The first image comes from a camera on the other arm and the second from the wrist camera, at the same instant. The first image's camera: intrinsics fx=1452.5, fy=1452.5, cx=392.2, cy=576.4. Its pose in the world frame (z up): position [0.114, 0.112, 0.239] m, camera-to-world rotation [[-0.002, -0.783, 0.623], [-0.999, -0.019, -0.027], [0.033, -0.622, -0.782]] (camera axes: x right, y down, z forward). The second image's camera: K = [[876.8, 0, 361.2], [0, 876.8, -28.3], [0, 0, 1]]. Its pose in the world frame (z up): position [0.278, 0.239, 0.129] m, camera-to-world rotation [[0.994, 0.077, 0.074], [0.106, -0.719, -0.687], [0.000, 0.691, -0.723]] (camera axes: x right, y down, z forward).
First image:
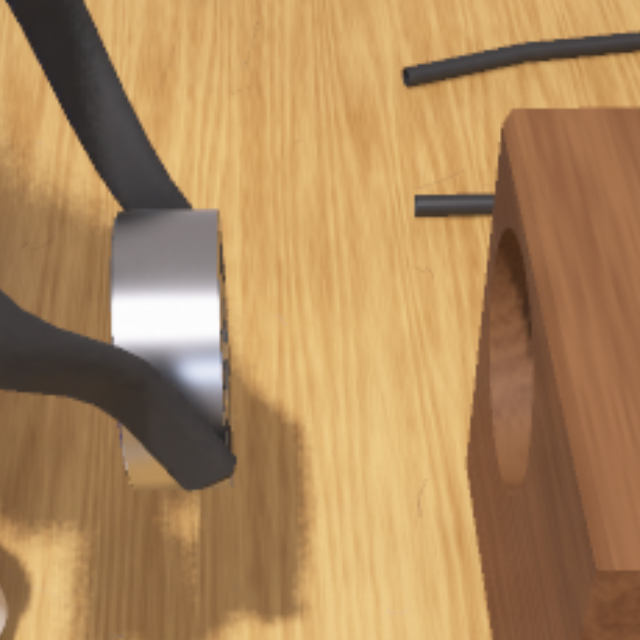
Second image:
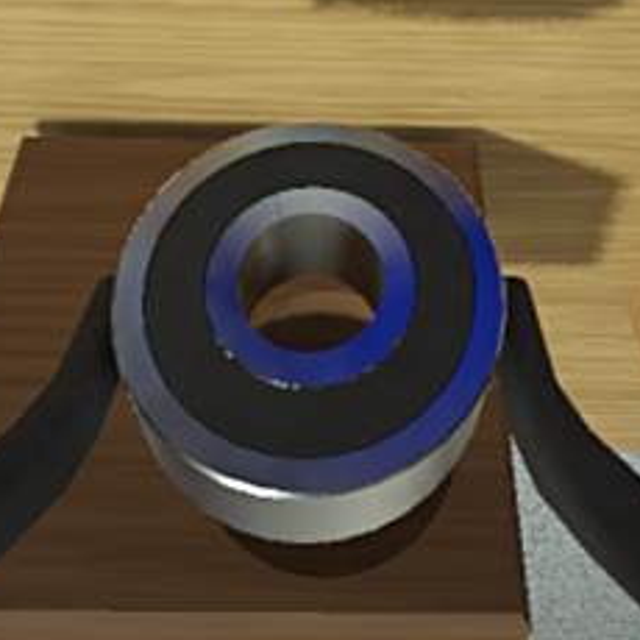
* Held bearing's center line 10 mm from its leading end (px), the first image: [160, 352]
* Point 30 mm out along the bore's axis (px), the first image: [324, 370]

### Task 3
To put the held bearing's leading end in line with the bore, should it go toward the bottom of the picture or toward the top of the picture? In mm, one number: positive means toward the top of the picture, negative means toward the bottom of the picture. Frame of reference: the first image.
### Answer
-3.6

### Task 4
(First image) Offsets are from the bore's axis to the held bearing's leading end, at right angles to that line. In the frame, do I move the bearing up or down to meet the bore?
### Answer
down
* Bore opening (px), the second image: [327, 419]

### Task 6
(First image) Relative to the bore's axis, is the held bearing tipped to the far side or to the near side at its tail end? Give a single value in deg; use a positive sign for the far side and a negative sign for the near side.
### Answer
0

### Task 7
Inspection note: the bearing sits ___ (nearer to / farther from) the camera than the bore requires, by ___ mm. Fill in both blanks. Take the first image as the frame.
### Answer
Nearer to, 5.9 mm
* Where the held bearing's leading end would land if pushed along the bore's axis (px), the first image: [514, 341]
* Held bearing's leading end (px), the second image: [312, 338]
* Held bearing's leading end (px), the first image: [225, 350]
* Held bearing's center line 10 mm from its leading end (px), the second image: [311, 300]
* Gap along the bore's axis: 45.6 mm
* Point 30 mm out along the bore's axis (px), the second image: [328, 339]

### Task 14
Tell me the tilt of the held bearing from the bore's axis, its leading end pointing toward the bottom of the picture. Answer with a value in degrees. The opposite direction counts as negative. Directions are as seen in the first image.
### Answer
0
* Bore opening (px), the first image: [509, 364]
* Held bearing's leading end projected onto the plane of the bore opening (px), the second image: [314, 464]
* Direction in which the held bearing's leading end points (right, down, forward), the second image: [-0.03, 0.72, 0.69]

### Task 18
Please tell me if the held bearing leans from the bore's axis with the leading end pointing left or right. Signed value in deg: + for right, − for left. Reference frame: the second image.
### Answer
0
